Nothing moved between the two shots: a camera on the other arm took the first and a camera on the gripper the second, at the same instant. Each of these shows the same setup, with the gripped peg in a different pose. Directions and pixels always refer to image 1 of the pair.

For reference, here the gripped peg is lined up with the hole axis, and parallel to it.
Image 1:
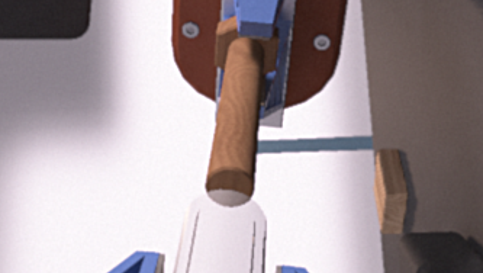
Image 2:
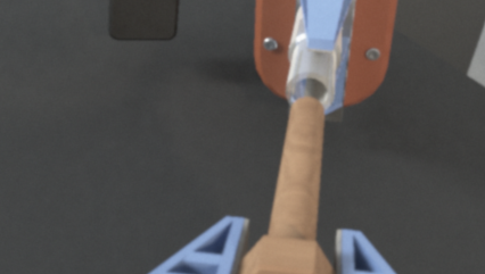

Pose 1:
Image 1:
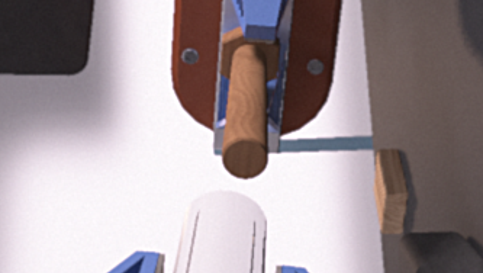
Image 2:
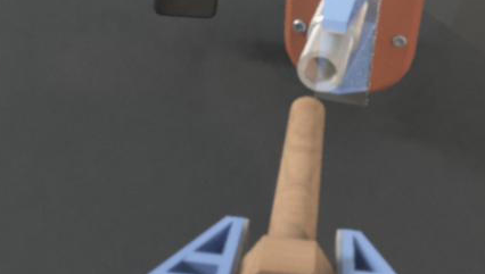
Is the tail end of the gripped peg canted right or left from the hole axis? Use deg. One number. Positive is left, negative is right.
1
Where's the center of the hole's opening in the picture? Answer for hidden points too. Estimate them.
(225, 223)

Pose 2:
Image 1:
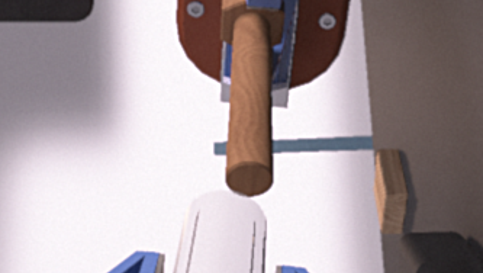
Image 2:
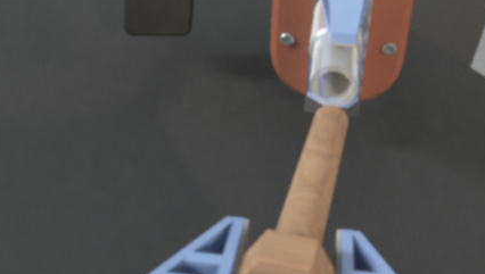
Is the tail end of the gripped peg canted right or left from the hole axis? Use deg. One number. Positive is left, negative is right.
3
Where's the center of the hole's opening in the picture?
(225, 223)

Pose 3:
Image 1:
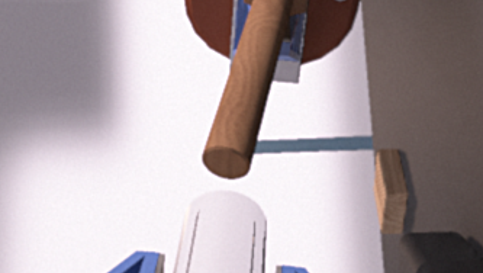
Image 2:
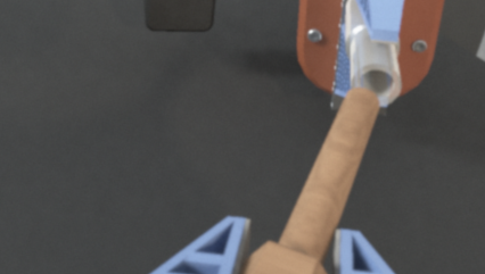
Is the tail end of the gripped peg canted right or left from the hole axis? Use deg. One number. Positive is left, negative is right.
-7
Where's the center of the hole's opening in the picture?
(225, 223)

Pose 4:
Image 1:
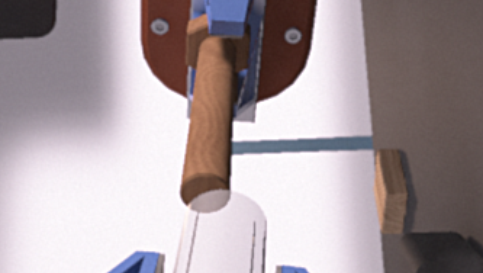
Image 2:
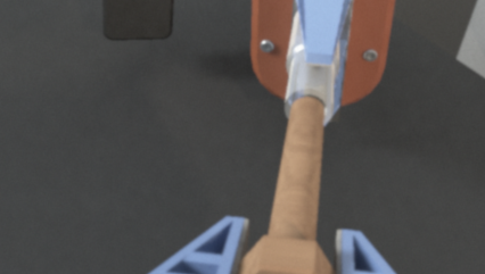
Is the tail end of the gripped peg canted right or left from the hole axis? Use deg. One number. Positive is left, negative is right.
3
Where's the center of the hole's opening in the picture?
(225, 223)

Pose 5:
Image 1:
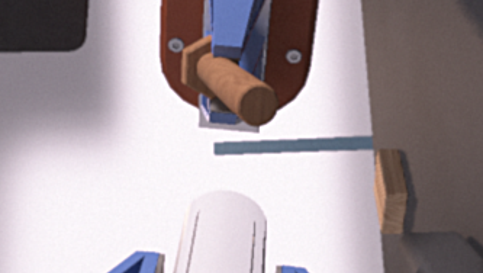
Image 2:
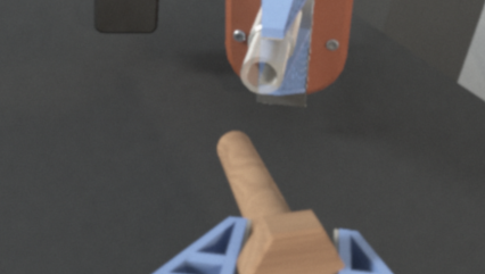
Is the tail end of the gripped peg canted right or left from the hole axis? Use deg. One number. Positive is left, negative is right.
15
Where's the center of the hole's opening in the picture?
(225, 223)
